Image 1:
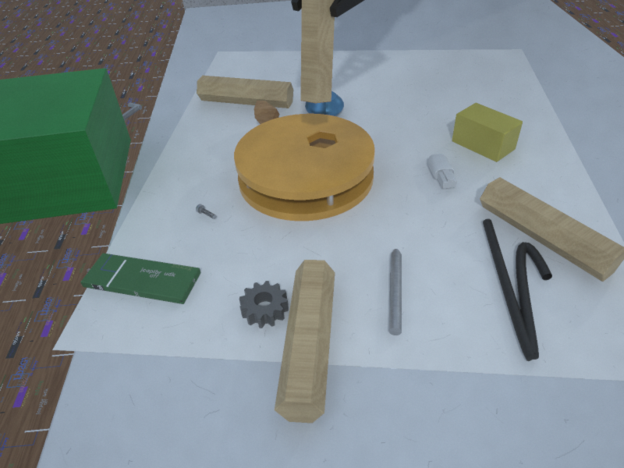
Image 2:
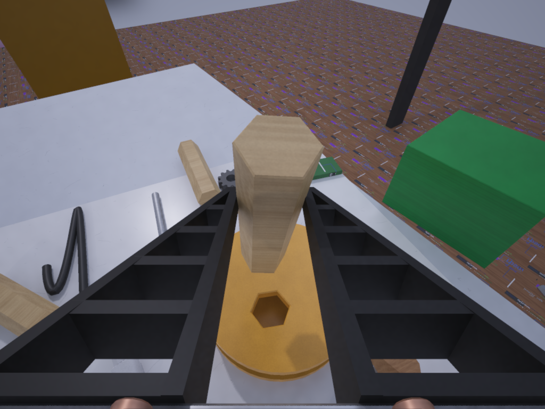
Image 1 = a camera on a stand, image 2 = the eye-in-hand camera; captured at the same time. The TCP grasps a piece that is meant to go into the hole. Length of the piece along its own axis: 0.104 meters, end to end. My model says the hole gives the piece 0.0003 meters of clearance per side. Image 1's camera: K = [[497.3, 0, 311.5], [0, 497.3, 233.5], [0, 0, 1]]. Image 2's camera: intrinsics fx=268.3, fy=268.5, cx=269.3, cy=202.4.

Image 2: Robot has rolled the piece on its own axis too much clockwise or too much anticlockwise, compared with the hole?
clockwise

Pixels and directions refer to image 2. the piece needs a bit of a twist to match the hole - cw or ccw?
ccw

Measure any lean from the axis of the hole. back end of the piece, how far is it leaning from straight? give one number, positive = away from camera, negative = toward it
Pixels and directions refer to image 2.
-14°

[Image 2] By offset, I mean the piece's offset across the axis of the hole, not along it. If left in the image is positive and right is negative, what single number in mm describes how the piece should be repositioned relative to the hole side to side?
-4.4 mm

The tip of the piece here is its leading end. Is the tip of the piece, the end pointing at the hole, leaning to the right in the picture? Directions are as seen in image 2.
No

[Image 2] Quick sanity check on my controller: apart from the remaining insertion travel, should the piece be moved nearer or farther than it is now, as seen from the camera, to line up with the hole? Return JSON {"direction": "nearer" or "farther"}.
{"direction": "nearer"}
